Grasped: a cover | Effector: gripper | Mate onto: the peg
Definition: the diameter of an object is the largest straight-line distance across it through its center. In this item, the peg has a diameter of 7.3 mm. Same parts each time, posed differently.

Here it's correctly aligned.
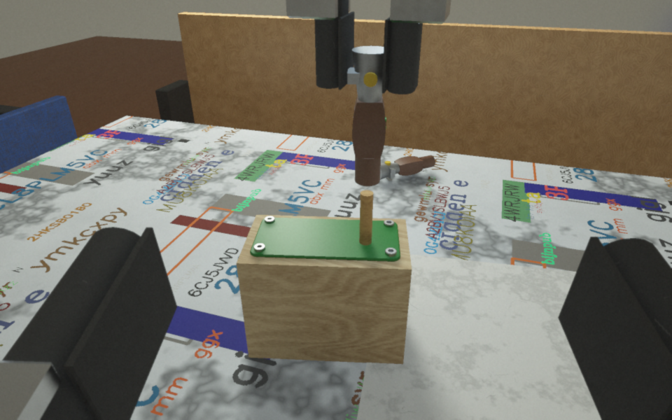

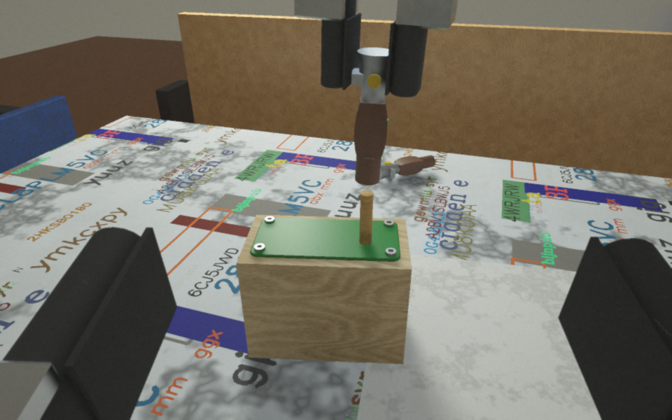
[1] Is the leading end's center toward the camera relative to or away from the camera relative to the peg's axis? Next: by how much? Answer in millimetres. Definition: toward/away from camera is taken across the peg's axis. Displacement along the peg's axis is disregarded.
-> away, 4.0 mm
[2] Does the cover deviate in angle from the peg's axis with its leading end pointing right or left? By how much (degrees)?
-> left, 2°
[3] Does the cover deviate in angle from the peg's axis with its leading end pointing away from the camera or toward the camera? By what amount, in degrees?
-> away, 1°
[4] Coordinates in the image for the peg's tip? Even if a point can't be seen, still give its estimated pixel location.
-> [366, 193]

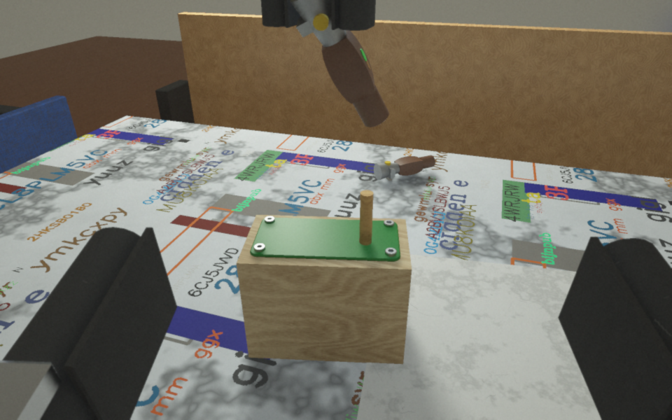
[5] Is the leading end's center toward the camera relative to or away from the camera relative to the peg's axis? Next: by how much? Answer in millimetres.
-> toward, 2.6 mm
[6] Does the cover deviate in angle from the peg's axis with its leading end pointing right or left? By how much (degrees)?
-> right, 26°
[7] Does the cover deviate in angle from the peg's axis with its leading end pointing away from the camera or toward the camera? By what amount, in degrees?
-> away, 13°
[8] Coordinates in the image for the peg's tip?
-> [366, 193]

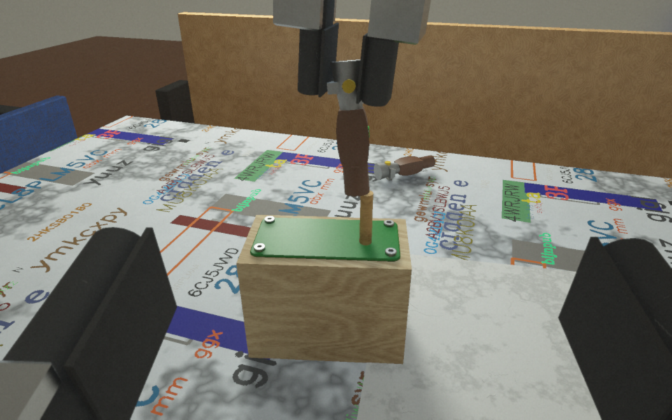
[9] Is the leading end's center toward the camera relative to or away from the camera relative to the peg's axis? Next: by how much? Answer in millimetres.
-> toward, 3.2 mm
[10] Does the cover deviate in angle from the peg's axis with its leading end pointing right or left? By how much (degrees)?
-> right, 5°
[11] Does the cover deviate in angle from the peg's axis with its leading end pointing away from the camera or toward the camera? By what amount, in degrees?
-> toward, 12°
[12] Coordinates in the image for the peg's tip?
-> [366, 193]

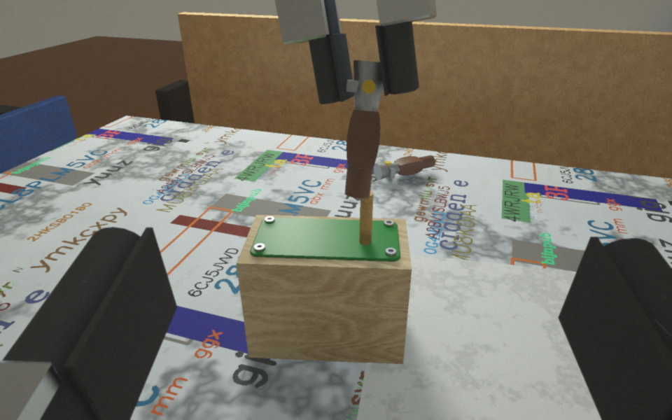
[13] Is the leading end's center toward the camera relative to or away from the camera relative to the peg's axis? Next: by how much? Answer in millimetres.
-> toward, 6.0 mm
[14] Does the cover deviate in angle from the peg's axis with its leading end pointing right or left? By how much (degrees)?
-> left, 5°
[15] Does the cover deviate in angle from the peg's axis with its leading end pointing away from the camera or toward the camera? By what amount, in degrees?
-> toward, 14°
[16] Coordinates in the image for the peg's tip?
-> [366, 193]

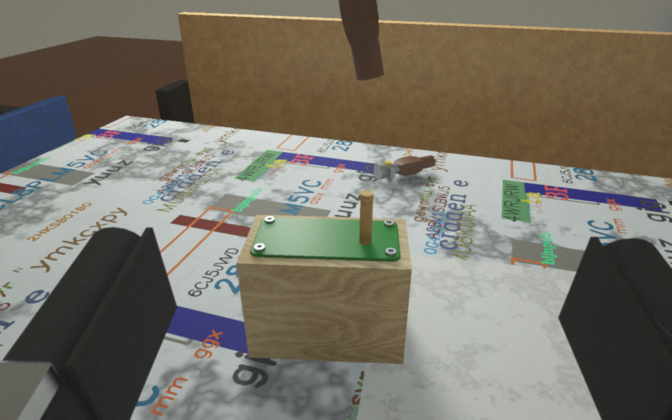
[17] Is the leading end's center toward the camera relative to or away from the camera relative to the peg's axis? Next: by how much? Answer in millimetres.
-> away, 0.2 mm
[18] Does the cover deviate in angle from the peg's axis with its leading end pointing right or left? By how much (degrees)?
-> right, 12°
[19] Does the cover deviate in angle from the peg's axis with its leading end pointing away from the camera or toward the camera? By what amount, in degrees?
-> toward, 6°
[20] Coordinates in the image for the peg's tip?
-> [366, 193]

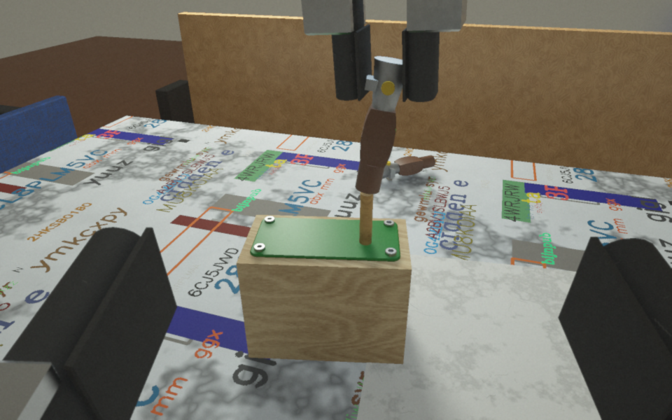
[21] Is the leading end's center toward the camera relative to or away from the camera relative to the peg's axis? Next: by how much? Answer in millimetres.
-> toward, 0.2 mm
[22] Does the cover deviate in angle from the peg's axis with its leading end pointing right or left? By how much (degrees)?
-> left, 9°
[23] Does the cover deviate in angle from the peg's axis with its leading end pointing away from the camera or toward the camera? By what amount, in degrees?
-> toward, 4°
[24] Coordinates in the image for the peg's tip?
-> [366, 193]

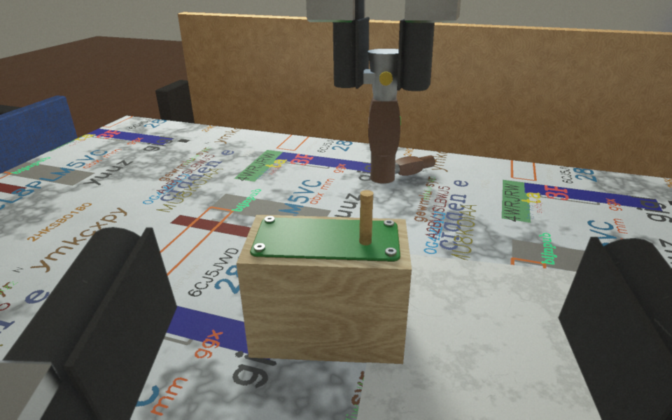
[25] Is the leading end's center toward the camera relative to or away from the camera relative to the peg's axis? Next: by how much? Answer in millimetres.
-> away, 9.2 mm
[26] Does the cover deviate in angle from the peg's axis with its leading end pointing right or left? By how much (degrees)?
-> right, 1°
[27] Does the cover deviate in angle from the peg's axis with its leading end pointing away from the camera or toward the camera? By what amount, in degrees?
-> toward, 4°
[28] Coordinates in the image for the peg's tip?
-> [366, 193]
